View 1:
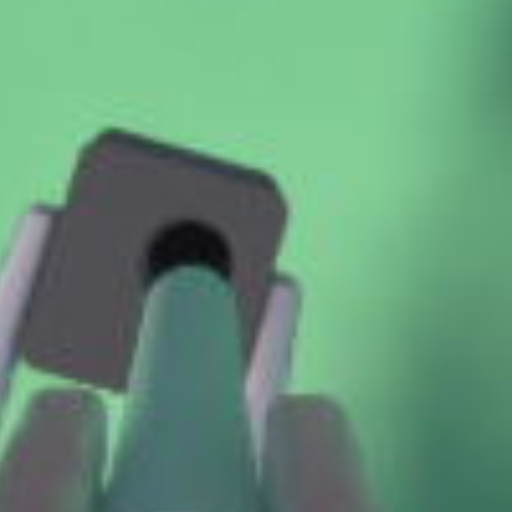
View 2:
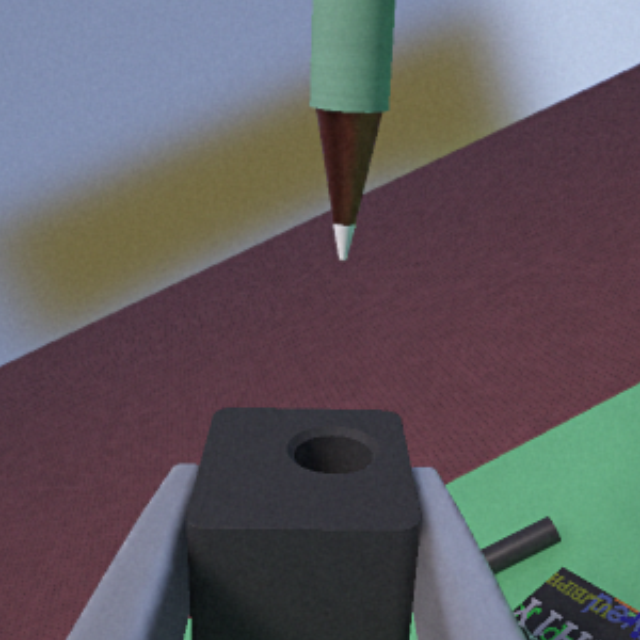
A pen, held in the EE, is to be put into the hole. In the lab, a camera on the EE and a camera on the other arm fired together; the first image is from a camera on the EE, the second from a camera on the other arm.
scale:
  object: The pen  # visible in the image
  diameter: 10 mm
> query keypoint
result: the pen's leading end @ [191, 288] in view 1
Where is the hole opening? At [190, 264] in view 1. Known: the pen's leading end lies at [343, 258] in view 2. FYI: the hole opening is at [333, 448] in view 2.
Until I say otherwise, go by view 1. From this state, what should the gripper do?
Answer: It's lined up and straight, so slide it straight in.
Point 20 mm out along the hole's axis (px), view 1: [189, 282]
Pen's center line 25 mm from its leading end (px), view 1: [190, 318]
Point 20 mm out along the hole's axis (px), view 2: [339, 324]
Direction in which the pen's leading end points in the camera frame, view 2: [-0.06, 0.92, 0.38]
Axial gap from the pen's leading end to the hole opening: 29.3 mm
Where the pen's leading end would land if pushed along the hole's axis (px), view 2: [334, 446]
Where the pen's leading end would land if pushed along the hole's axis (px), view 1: [193, 260]
